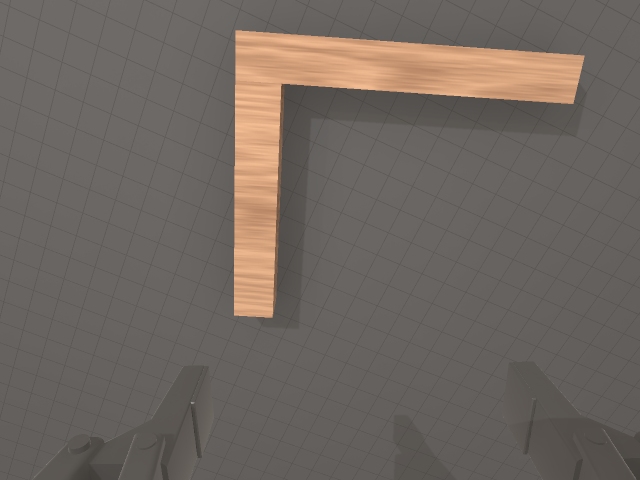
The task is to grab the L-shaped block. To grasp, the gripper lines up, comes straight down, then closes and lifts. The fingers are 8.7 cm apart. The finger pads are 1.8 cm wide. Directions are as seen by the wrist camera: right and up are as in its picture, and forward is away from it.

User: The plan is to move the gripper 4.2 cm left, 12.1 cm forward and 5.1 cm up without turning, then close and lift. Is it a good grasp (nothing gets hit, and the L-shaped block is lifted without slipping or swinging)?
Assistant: Yes

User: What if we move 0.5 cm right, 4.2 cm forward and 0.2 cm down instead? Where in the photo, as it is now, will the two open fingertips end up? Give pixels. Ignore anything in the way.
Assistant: [250, 361] and [476, 358]

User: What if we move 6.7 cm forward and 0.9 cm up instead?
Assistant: [246, 322] and [445, 320]

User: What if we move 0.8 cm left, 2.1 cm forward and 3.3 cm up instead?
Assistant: [201, 274] and [456, 271]
